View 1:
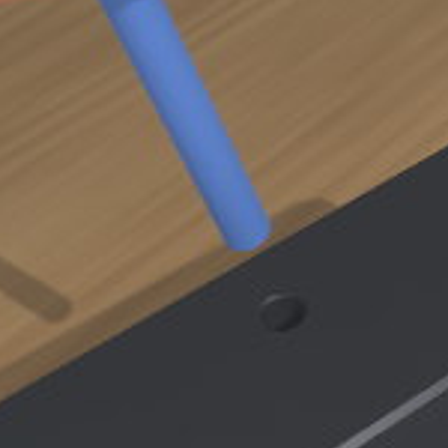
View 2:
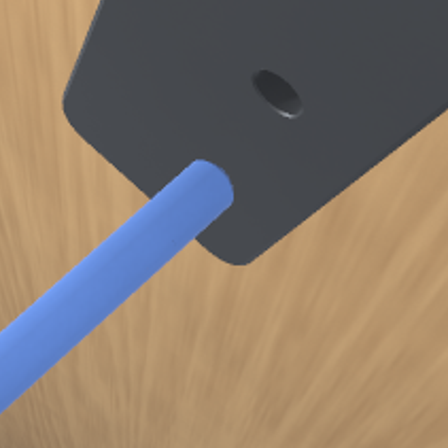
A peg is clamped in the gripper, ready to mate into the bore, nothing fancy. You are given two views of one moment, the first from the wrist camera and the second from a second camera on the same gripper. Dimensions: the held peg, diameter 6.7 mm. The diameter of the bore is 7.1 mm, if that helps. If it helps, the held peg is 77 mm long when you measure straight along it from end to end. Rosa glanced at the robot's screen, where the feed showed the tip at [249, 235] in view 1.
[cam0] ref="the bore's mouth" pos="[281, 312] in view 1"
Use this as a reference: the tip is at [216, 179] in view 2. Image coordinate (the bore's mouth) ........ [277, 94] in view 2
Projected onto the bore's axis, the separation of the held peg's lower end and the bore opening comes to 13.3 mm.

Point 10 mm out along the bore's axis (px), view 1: [265, 256]
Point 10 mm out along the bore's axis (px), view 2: [223, 154]
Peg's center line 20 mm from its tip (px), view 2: [100, 283]
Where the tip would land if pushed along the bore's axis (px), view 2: [287, 99]
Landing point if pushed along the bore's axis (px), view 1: [271, 310]
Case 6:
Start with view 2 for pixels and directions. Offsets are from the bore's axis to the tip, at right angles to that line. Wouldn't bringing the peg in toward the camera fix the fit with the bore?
No
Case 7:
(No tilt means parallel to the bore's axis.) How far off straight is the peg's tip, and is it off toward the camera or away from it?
10°, away from the camera
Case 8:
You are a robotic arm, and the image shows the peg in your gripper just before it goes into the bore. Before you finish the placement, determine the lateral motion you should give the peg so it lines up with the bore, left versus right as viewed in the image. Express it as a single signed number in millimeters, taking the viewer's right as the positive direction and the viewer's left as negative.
-1.4 mm
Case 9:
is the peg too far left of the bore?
no
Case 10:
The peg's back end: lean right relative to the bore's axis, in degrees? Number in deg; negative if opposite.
-6
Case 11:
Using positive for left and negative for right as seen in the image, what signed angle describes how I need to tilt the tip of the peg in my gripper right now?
6°
